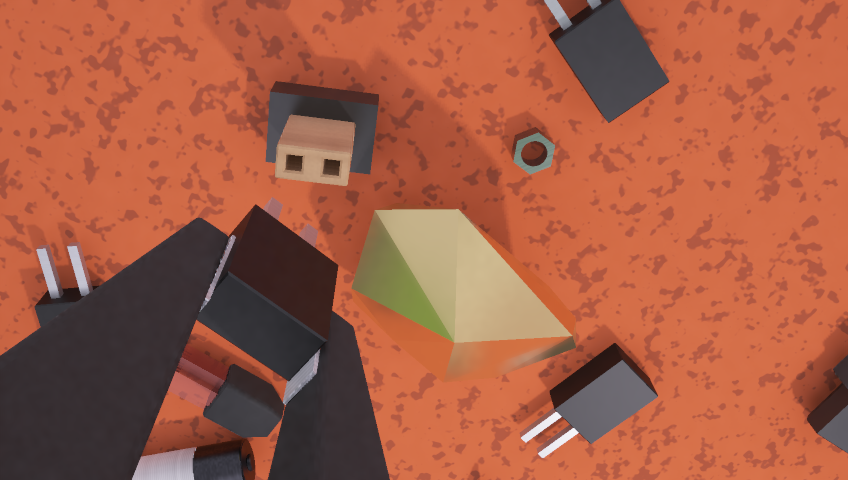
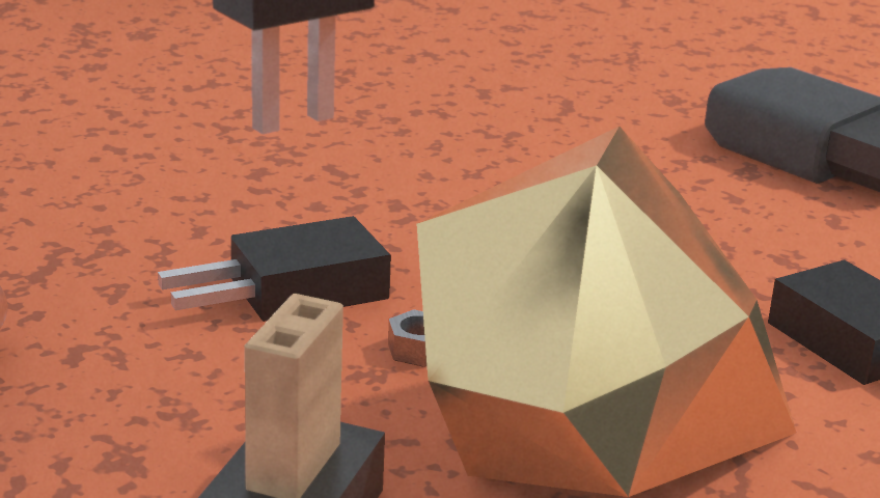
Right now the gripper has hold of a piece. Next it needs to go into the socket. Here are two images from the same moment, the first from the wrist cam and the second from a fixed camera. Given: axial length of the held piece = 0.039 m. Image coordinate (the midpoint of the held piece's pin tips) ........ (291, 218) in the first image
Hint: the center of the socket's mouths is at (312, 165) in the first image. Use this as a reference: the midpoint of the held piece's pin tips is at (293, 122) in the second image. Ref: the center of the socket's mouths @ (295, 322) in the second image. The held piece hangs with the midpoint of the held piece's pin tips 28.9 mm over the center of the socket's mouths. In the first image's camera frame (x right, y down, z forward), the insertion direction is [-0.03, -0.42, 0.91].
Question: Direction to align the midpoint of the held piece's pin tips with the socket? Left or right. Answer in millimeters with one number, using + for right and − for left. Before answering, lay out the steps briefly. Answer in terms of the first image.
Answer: Leading end at (291, 218), socket at (312, 165)
Gap along the axis ≈ 28.9 mm
Pushed straight in, it lands at (307, 165)
Its miss has a component of 5.3 px left
Scale that way ≈ 4.74 px/mm
Offset = 5.3 / 4.74 = 1.1 mm
Final answer: 1.1

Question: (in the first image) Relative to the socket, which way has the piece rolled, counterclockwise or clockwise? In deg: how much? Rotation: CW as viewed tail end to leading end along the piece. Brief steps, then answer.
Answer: Across its leading end, its midline runs from (268, 201) to (314, 235)
Matched to the socket, that would run from (262, 215) to (320, 222)
So it's rolled about 33° clockwise
Final answer: clockwise, 33°
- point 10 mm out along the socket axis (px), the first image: (307, 182)
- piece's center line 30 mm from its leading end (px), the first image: (268, 298)
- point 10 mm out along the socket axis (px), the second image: (295, 255)
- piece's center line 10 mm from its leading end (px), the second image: (293, 45)
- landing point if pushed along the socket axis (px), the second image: (292, 326)

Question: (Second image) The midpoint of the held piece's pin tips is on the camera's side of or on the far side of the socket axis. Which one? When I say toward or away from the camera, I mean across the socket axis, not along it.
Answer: camera's side

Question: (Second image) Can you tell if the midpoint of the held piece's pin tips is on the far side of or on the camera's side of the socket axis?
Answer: camera's side

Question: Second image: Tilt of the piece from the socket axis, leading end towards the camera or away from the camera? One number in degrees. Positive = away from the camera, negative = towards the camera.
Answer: 0
